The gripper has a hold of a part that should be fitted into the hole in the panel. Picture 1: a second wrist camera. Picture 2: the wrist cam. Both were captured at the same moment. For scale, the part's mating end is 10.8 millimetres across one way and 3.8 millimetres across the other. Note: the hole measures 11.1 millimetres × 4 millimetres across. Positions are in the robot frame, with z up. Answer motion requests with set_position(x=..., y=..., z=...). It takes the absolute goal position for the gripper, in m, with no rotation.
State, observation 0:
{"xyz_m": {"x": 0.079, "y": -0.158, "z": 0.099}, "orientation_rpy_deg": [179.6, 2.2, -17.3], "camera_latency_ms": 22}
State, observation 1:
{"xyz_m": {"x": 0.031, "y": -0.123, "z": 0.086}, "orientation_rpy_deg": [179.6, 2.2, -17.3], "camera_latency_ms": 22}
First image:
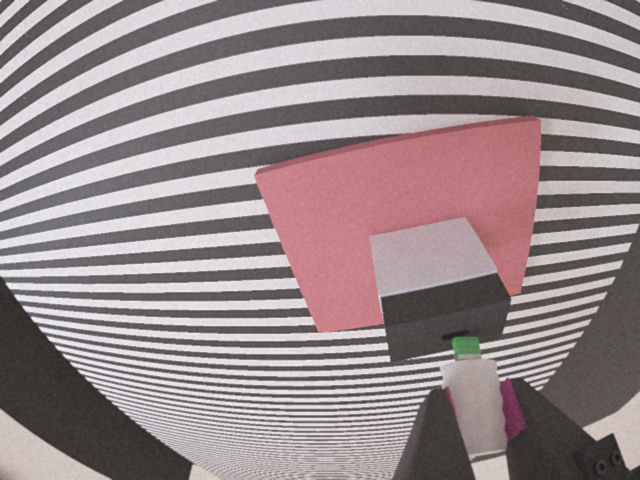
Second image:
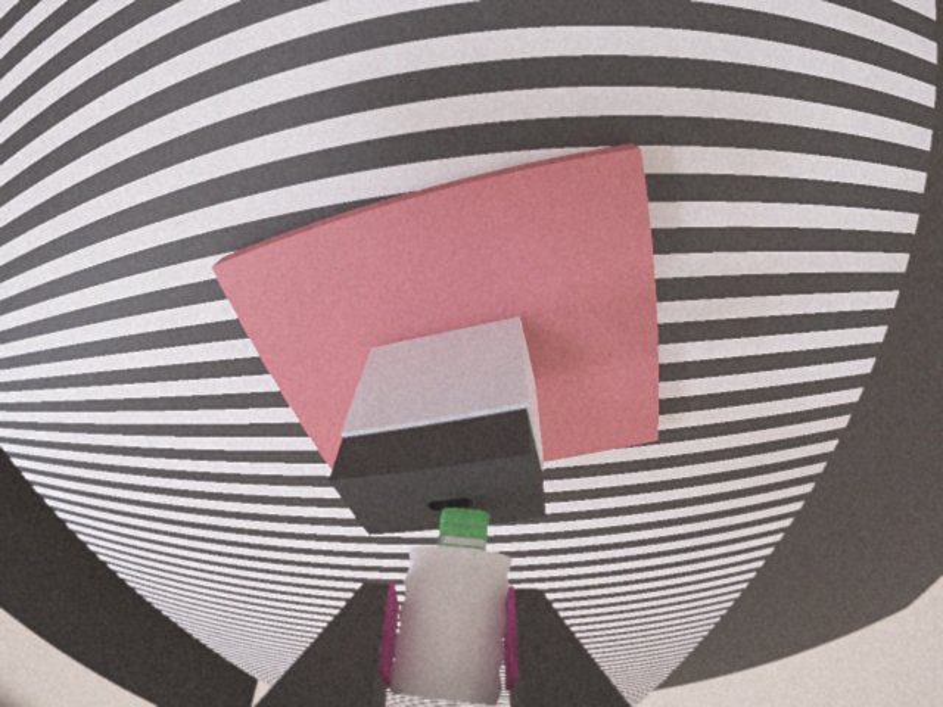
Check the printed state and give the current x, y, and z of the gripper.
{"x": 0.031, "y": -0.123, "z": 0.086}
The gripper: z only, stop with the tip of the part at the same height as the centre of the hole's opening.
set_position(x=0.031, y=-0.123, z=0.084)
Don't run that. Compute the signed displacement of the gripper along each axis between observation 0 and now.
{"x": -0.048, "y": 0.035, "z": -0.013}
